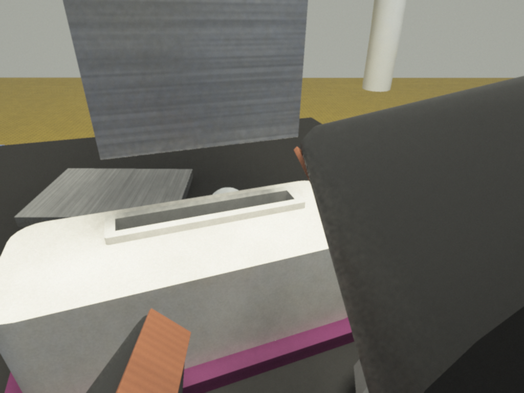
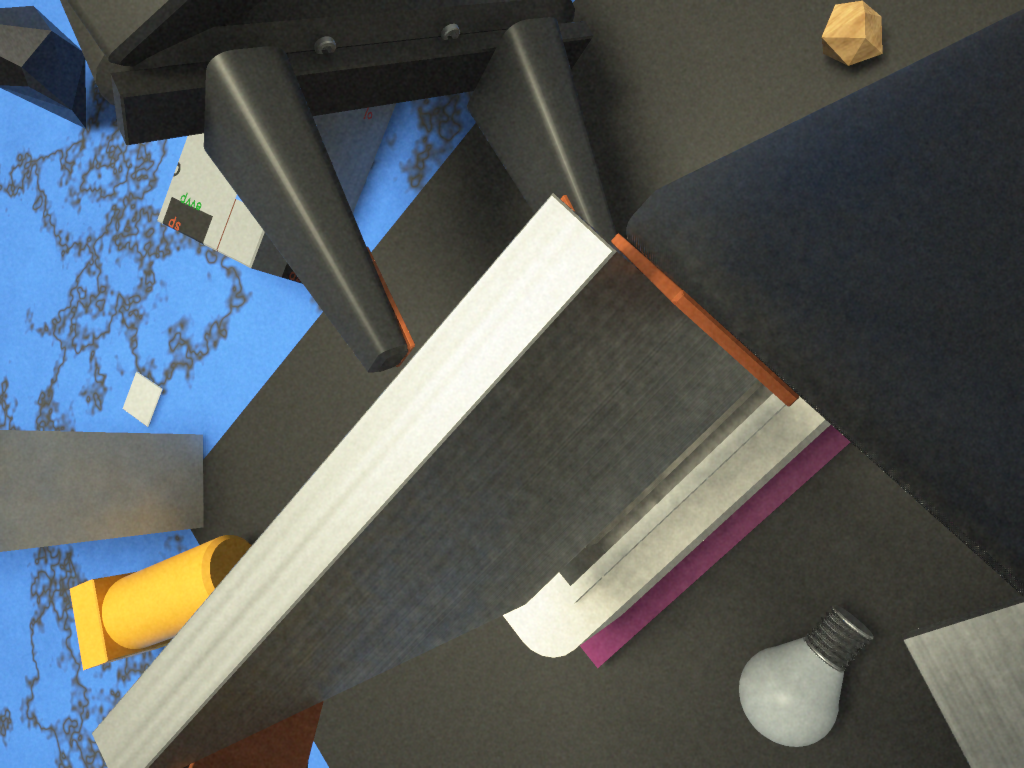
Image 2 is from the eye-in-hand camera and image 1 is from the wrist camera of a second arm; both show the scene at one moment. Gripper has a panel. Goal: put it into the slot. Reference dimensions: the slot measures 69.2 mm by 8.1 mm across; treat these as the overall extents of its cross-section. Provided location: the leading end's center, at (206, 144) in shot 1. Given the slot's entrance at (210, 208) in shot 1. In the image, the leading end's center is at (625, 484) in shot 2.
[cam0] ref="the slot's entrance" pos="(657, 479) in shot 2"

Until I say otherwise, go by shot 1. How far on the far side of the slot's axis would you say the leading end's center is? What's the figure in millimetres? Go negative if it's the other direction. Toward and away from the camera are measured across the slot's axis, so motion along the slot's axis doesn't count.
0
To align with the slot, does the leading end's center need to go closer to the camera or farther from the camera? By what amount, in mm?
0 mm
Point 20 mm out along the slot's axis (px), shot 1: (207, 161)
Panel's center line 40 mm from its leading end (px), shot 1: (197, 15)
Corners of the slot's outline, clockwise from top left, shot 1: (115, 218), (286, 190), (295, 199), (115, 231)
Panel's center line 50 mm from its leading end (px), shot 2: (525, 499)
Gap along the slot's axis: 27 mm
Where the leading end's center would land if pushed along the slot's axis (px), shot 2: (657, 479)
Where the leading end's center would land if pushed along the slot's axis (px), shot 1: (210, 208)
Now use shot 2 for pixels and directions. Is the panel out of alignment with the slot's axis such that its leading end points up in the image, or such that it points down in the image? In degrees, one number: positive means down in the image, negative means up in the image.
0
